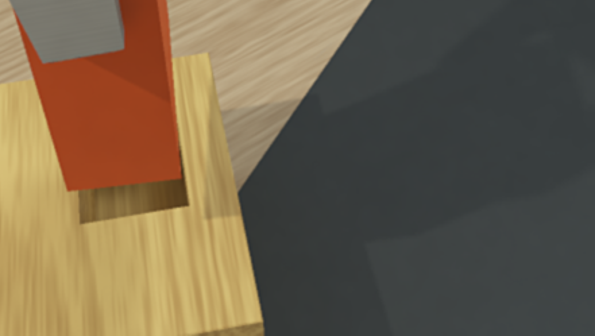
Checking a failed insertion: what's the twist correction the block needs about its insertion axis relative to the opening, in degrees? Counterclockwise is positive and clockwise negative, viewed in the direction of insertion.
3°

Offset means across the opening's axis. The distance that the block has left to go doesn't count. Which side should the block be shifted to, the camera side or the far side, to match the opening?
The far side, 22.7 mm.

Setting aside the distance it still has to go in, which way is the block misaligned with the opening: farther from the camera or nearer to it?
Nearer

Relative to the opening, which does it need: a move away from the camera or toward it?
away

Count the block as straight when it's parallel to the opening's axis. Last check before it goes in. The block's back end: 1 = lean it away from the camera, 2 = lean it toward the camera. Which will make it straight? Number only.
1
